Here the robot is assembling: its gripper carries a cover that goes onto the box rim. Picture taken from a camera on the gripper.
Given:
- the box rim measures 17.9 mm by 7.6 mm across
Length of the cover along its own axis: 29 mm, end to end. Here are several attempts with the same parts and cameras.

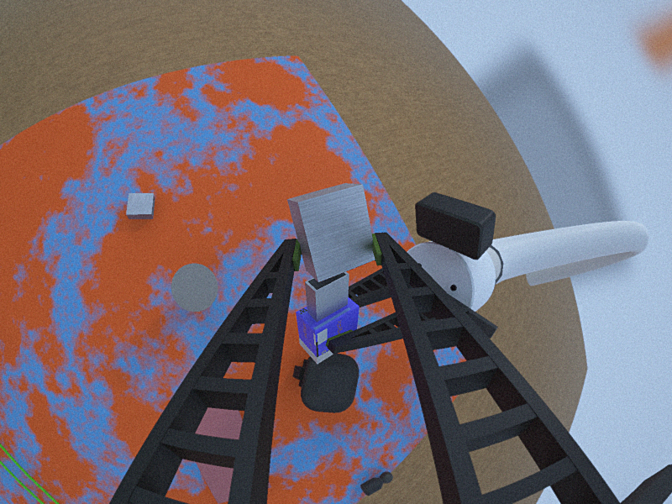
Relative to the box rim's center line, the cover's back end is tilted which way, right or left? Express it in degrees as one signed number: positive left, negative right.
12
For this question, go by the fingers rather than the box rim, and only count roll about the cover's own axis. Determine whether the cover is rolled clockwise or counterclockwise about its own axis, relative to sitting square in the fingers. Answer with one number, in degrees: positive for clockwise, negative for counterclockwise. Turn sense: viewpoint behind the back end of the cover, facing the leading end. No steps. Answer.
-24
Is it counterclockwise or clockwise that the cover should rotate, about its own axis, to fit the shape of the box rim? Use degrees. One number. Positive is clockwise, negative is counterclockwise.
-12

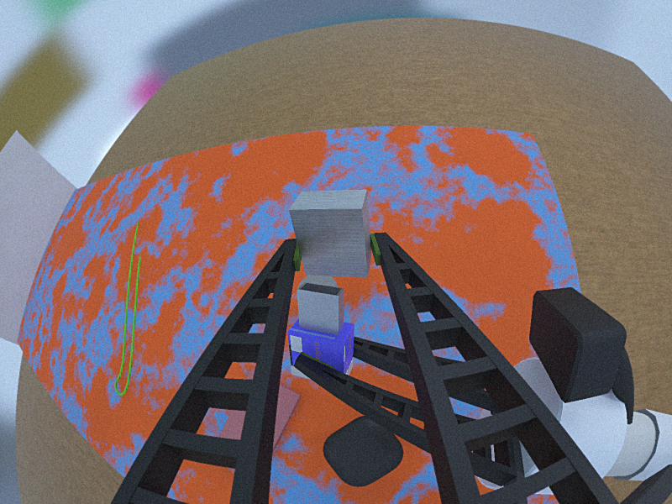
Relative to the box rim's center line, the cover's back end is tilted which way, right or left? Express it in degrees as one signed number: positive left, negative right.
8
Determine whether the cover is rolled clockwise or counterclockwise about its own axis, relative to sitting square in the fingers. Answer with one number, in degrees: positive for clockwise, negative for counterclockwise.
14
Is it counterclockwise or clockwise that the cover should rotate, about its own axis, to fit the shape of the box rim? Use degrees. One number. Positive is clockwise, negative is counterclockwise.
5

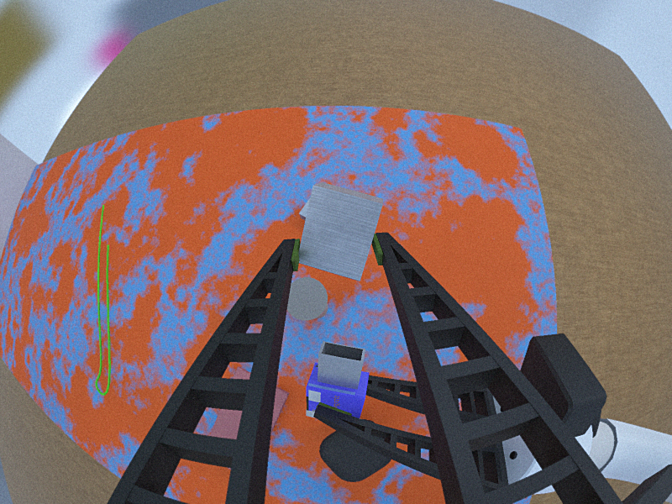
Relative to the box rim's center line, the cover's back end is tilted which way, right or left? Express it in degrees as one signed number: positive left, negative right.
-9
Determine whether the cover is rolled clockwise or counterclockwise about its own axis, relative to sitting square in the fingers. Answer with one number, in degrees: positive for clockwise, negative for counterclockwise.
12
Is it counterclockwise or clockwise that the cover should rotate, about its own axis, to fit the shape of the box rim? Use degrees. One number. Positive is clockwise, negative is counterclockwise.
0

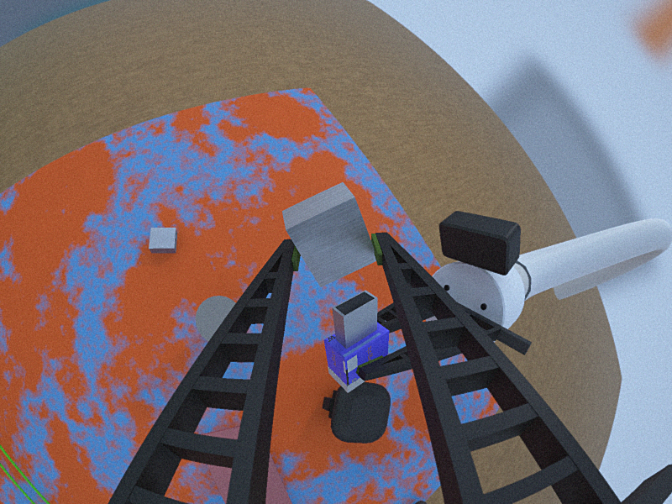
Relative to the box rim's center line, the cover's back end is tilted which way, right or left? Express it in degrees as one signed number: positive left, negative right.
16
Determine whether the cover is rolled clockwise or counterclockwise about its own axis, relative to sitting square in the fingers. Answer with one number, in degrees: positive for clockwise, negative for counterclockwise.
-13
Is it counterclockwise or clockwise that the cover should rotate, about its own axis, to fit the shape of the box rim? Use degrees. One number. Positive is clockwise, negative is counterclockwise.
-23

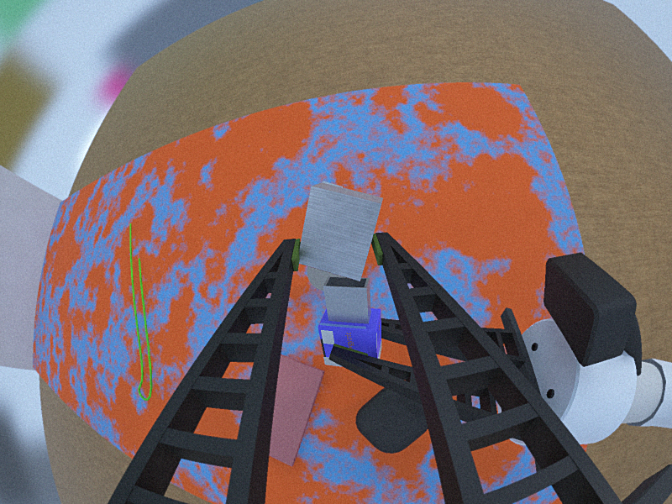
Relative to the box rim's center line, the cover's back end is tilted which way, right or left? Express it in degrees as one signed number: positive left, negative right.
-18
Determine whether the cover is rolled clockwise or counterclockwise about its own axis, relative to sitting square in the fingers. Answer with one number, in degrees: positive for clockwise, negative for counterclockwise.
14
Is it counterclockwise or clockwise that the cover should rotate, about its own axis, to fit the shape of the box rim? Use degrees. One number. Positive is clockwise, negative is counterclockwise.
2

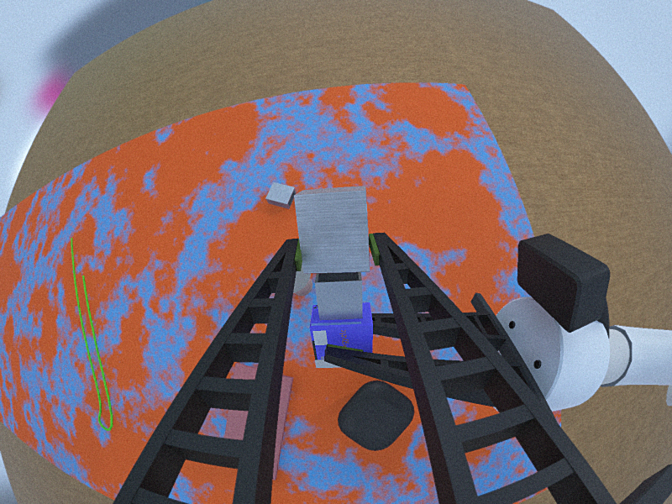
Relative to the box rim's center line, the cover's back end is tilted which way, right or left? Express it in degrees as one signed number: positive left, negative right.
0
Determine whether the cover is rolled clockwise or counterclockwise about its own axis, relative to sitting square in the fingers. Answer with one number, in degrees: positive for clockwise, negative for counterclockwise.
8
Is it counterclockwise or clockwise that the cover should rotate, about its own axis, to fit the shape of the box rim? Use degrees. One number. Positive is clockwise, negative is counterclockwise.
-5

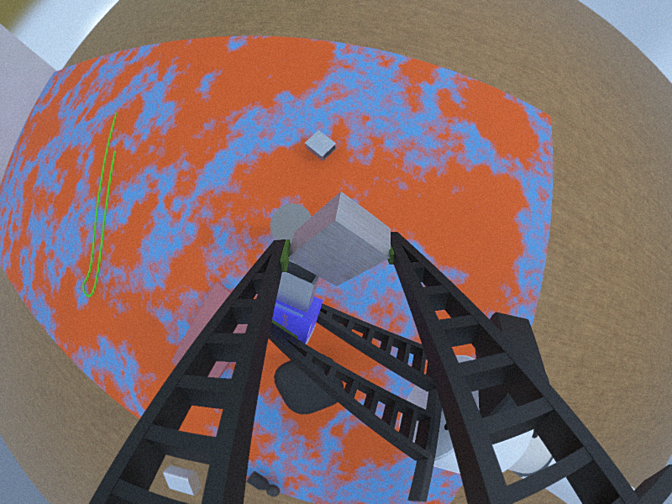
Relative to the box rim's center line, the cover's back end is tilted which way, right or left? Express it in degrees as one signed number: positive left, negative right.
-27
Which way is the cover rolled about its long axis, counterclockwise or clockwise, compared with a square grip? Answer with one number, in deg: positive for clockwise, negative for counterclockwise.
14
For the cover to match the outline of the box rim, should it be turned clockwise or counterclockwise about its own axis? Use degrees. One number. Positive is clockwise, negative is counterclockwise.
17

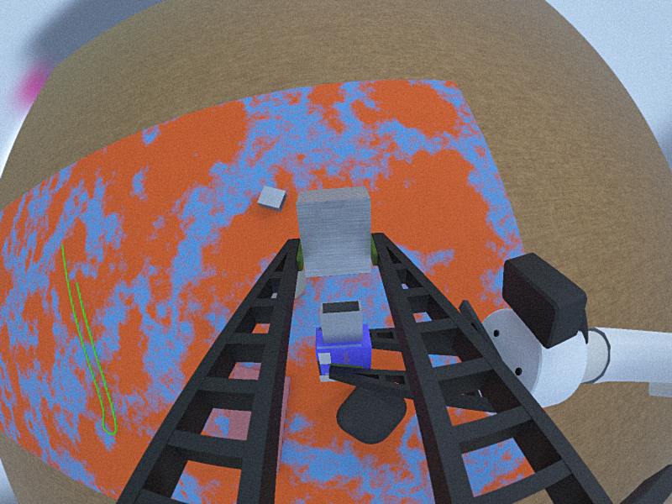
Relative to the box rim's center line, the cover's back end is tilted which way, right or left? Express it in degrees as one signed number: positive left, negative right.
0
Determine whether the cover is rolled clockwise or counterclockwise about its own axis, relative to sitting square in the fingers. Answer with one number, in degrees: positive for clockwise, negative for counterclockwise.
0
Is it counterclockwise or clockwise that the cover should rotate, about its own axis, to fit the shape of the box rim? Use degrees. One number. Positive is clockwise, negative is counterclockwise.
0
